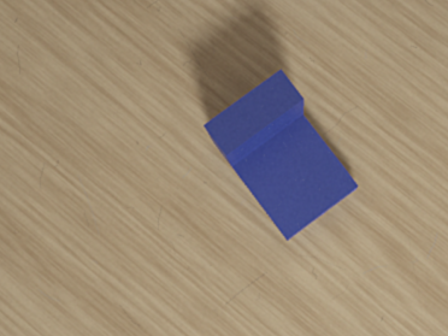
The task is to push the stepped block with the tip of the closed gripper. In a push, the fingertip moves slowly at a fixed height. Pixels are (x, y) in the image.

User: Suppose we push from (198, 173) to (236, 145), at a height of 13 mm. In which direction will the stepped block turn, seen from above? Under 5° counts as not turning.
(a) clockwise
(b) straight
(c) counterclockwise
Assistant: a
